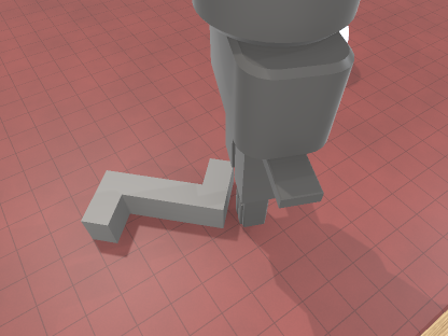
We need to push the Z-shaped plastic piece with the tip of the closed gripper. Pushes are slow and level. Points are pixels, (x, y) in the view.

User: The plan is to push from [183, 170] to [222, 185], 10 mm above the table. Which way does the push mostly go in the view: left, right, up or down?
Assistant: right

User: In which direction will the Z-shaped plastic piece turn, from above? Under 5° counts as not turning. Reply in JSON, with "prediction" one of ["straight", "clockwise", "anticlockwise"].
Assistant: {"prediction": "clockwise"}
